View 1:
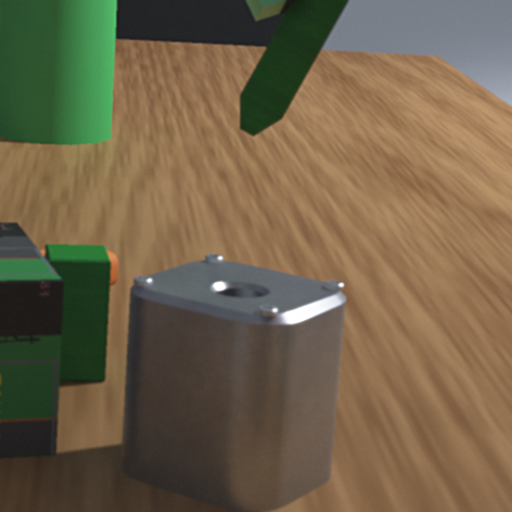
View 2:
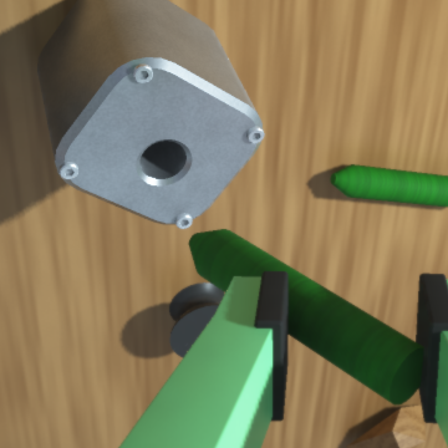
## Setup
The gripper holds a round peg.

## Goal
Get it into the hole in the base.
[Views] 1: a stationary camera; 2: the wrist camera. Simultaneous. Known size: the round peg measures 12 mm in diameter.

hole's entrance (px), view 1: [240, 289]
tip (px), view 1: [246, 132]
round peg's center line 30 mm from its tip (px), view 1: [306, 25]
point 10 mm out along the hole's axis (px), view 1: [242, 250]
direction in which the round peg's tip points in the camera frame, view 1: [-0.49, 0.87, 0.09]
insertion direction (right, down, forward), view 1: [-0.06, 0.97, 0.25]
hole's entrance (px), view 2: [164, 163]
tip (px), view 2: [195, 240]
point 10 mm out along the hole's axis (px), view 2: [172, 185]
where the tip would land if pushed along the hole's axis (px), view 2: [161, 146]
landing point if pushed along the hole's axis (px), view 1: [236, 283]

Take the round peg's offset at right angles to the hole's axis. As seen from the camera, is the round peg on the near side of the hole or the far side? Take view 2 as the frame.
near

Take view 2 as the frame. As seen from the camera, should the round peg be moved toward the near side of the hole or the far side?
far

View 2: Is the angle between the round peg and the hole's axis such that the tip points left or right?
left

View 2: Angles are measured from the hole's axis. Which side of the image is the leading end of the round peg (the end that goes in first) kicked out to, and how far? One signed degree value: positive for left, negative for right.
27°

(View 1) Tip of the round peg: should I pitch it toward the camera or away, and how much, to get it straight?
Away, 10°

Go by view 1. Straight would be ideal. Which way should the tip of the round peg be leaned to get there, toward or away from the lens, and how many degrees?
Away from the lens, 10°

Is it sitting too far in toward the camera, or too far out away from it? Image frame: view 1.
Too far out away from it

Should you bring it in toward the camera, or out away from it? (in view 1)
In toward the camera
